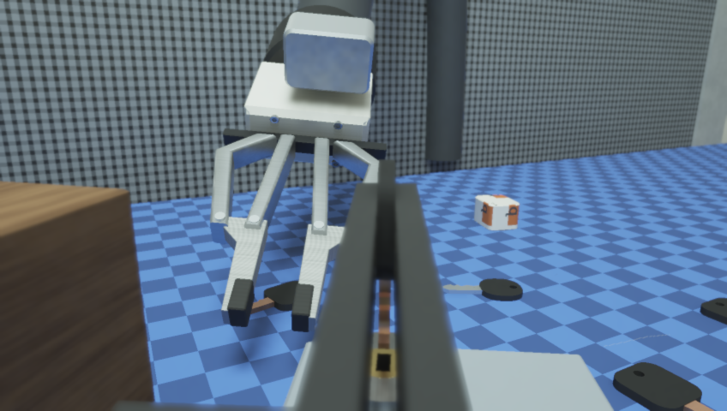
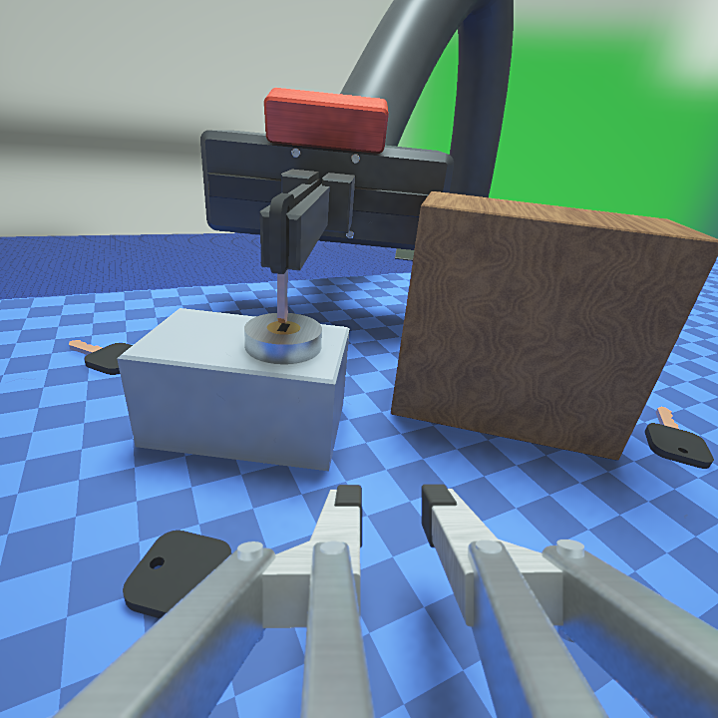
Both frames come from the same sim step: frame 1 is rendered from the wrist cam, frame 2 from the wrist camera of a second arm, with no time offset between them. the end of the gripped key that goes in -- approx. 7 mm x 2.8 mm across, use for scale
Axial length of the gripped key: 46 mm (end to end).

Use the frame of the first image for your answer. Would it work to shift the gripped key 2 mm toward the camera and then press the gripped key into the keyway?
Yes. It's already straight, so go ahead.
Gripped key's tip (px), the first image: [383, 346]
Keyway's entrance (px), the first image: [383, 362]
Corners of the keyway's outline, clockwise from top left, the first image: [377, 353], [391, 354], [390, 372], [375, 371]
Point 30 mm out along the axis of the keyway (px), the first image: [385, 247]
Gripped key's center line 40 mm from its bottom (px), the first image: [386, 189]
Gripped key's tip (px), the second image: [282, 322]
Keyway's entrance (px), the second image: [283, 327]
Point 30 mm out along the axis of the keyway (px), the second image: [284, 251]
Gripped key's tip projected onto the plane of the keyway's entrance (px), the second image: [282, 329]
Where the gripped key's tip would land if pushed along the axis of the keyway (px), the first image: [383, 358]
